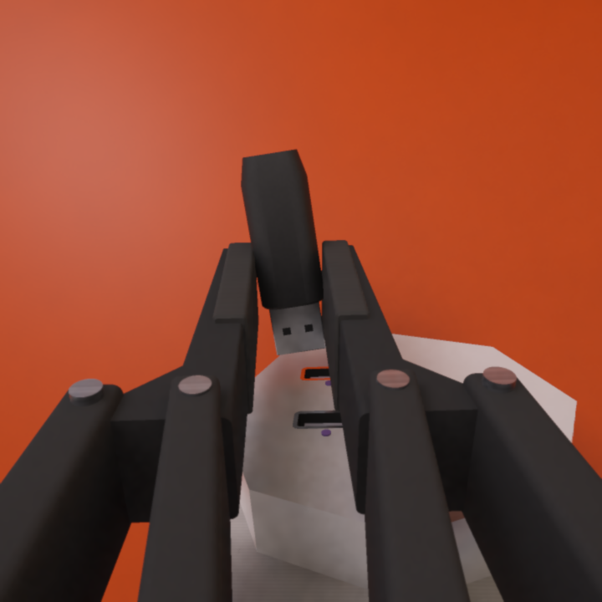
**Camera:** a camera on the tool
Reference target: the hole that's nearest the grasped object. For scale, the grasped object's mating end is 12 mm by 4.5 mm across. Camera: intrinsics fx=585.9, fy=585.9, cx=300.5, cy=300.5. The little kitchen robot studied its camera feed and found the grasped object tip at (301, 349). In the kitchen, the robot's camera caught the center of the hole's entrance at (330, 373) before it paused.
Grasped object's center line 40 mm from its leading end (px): (274, 183)
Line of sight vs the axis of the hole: 61.9°
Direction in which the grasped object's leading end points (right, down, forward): [0.15, 0.96, 0.25]
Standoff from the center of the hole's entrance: 6.1 mm
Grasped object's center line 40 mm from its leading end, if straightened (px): (287, 184)
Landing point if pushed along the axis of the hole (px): (303, 371)
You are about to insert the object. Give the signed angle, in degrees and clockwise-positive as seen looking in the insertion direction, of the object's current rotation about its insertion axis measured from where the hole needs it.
-6.2°
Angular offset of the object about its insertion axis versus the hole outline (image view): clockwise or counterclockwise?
counterclockwise
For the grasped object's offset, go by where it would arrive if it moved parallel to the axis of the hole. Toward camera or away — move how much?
1.9 mm toward the camera.
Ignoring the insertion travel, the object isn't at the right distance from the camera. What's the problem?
It's too far from the camera.
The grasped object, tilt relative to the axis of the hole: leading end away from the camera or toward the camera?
Toward
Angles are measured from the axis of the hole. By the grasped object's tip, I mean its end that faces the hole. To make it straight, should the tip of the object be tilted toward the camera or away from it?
The tip should be tilted 6.4° away from the camera.
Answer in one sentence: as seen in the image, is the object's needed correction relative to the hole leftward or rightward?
Its needed correction is rightward.
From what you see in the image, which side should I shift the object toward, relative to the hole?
The right
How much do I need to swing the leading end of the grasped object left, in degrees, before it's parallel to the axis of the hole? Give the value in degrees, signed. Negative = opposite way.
4.4
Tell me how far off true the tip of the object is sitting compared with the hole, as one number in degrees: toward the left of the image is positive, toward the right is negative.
-4.4°
